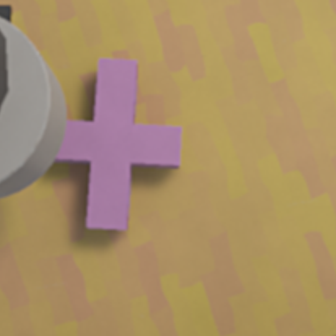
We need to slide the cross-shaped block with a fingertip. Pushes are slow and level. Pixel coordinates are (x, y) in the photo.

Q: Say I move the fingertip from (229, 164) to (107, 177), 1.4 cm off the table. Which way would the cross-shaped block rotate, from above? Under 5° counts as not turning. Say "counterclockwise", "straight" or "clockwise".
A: clockwise
